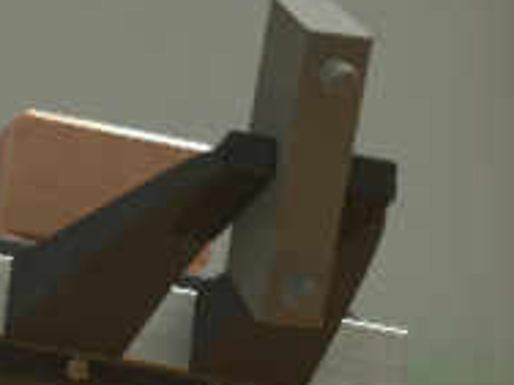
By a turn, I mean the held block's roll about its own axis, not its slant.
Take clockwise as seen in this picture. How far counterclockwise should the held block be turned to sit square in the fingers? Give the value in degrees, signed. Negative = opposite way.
-5
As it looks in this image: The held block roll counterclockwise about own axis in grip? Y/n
yes
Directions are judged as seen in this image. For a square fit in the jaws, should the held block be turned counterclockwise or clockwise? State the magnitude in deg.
clockwise, 5°
